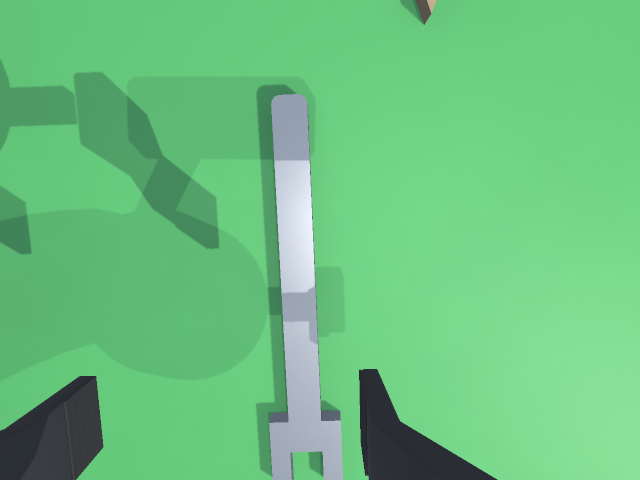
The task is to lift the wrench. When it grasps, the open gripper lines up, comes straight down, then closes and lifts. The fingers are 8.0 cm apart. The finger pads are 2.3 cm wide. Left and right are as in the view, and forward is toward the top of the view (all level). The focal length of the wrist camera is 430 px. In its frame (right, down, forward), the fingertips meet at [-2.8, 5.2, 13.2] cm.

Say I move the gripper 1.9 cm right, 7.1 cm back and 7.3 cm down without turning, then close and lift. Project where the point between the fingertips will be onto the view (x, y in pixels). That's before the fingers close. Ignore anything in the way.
[304, 468]

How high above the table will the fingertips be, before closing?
0.5 cm

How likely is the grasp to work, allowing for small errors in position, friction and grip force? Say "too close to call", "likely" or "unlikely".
likely

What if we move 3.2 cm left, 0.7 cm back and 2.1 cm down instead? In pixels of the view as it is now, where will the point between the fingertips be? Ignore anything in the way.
[154, 395]

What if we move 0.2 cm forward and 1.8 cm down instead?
[240, 377]
